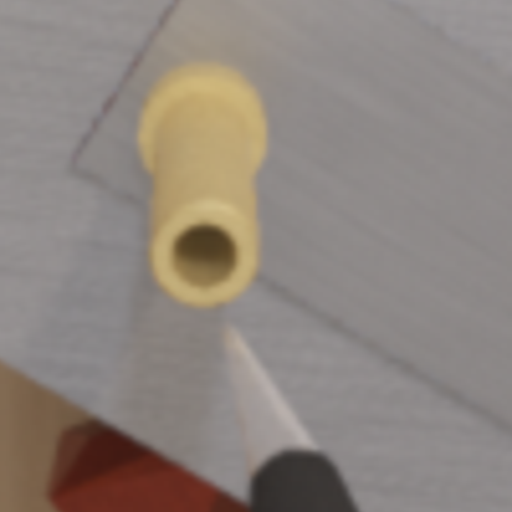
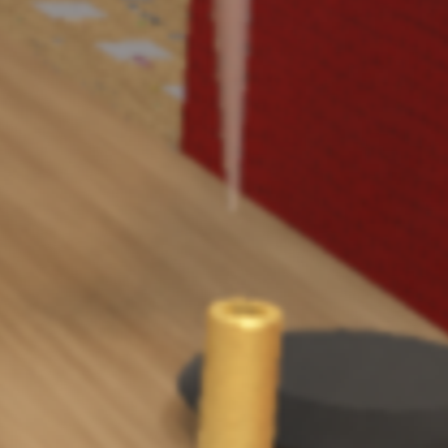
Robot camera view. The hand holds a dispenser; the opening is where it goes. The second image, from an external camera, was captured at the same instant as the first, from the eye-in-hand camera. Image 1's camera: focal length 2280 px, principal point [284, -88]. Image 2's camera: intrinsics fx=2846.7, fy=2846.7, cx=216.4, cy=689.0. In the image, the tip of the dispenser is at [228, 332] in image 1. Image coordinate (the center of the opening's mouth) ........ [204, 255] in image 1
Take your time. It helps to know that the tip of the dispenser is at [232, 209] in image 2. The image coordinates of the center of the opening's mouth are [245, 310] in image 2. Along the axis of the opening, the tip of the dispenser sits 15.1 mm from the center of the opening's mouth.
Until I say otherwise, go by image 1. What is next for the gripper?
Swing the dispenser's tail end 6.4 deg to the left and 3.8 deg away from the viewer, pivoting on its leading end. Shift the dispenser 2.2 mm to the left and 2.4 mm toward the viewer. Then guide it straight in.
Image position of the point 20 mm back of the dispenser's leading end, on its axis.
[257, 401]
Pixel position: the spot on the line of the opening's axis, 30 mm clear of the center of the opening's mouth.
[206, 369]
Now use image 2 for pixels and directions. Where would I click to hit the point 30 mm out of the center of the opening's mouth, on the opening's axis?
[260, 114]
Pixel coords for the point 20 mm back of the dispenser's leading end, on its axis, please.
[231, 79]
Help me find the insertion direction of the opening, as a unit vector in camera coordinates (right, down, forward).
[-0.07, 0.91, 0.42]
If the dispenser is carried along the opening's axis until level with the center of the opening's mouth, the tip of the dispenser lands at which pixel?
[225, 306]
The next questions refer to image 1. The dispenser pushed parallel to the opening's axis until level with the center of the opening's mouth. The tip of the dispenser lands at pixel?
[226, 277]
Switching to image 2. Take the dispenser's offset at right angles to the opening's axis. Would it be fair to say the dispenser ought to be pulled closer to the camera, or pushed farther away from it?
pulled
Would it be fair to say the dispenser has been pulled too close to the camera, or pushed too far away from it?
pushed
